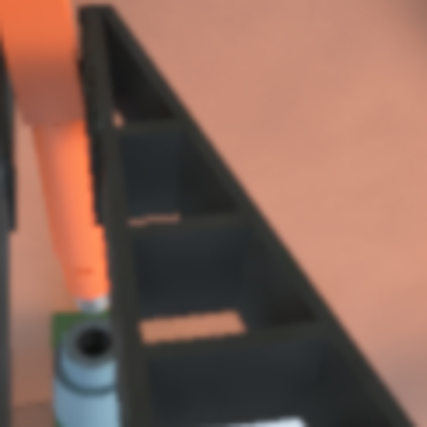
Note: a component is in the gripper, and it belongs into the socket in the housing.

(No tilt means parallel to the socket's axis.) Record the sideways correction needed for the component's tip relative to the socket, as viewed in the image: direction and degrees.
Left, 6°
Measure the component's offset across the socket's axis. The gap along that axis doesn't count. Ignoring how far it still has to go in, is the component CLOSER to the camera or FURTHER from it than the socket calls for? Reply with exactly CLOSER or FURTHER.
FURTHER
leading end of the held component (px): [92, 300]
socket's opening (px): [93, 342]
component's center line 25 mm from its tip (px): [75, 215]
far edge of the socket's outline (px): [93, 327]
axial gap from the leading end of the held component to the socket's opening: 8.5 mm
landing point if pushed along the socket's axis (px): [92, 324]
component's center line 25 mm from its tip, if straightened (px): [92, 216]
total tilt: 6 degrees
